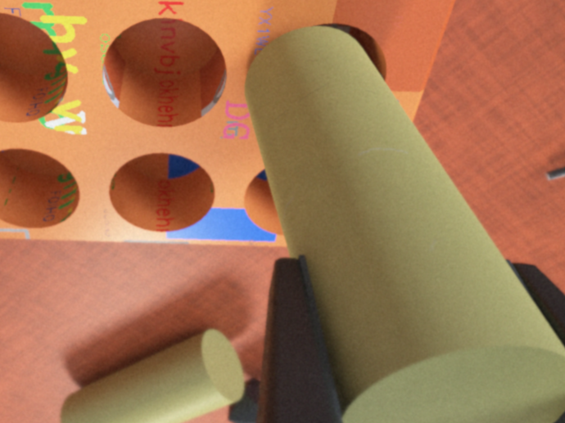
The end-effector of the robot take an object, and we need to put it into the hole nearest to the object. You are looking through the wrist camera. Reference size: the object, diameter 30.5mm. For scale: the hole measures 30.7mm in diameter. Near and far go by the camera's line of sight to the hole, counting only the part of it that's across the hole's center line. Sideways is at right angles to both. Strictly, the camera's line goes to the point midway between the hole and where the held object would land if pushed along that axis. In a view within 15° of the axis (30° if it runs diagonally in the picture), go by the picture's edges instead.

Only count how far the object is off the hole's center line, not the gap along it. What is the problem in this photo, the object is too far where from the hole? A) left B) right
A

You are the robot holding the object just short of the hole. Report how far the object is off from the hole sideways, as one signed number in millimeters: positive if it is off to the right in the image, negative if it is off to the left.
-4 mm

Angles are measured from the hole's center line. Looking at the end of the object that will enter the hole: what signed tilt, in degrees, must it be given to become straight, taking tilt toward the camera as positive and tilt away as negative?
-1.8°

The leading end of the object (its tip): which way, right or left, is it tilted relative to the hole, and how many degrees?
Left, 3.3°
